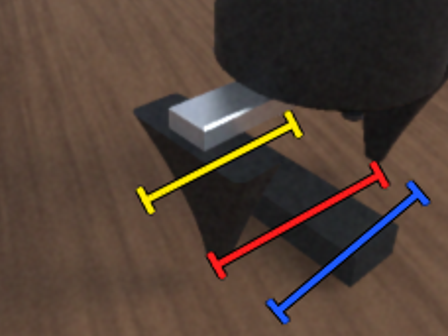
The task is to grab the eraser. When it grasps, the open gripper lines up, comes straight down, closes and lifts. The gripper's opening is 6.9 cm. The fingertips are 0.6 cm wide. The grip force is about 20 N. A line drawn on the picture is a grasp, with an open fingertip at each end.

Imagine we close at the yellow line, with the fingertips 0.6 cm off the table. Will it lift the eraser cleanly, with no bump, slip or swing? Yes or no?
No
